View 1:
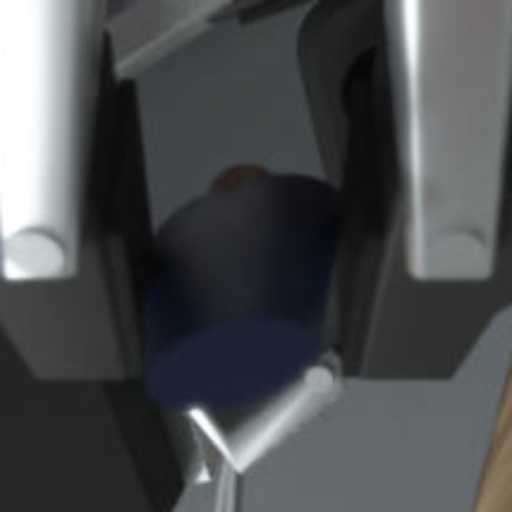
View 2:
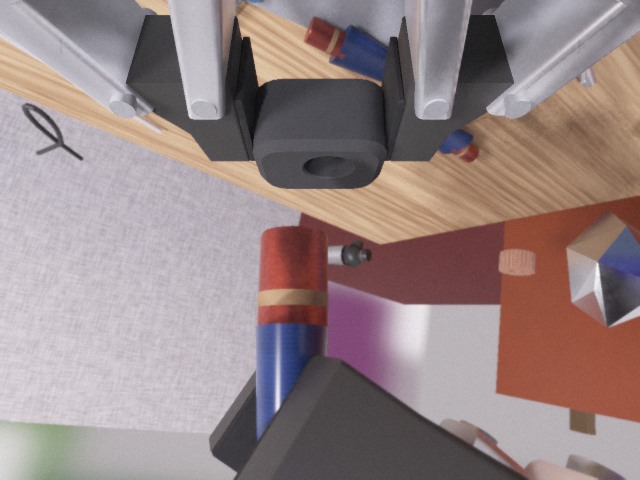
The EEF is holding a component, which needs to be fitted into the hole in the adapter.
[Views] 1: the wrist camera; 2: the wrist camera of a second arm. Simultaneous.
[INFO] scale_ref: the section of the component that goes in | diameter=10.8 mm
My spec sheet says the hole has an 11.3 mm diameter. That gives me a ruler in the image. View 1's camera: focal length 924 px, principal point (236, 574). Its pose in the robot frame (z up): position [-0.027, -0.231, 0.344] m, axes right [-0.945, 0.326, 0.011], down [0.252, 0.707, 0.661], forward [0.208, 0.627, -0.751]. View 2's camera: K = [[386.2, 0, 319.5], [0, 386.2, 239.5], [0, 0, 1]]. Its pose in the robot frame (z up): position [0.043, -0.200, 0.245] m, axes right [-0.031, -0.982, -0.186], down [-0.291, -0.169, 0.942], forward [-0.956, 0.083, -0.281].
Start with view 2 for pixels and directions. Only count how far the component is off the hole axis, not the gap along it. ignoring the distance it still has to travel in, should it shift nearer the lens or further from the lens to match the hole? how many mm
further from the lens, 21 mm
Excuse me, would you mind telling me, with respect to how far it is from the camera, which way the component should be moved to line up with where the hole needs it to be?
Farther from the camera
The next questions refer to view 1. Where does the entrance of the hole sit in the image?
(383, 90)
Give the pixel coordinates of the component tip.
(246, 210)
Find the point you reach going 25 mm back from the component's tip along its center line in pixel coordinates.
(242, 252)
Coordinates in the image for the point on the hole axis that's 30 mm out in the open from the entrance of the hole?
(417, 106)
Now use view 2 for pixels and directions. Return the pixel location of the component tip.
(294, 235)
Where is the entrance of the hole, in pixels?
(328, 168)
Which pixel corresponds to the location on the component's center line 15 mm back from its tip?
(292, 330)
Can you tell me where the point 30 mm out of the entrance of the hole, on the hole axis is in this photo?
(329, 299)
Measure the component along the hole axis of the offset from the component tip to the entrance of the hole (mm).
22
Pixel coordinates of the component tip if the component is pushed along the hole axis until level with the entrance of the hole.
(296, 115)
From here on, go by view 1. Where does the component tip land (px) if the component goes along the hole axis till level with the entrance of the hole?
(247, 184)
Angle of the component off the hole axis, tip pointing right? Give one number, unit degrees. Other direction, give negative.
+1
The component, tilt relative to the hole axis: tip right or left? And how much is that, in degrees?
1 deg right
